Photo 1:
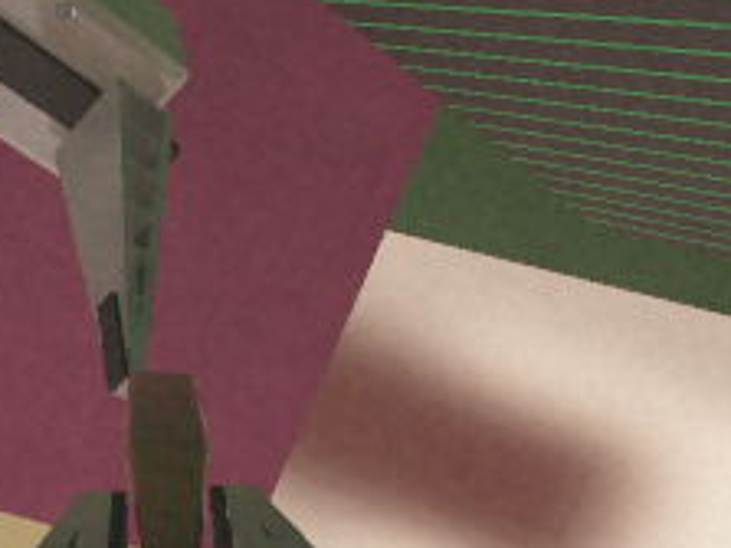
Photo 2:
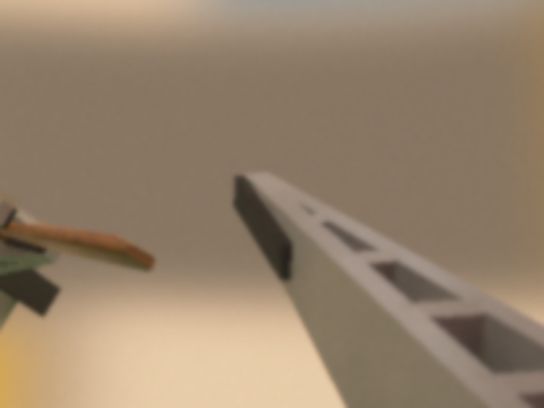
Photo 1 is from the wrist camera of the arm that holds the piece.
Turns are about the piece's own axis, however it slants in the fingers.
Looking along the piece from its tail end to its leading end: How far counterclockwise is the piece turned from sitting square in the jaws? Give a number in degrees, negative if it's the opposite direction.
-7

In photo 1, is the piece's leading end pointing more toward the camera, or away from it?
away
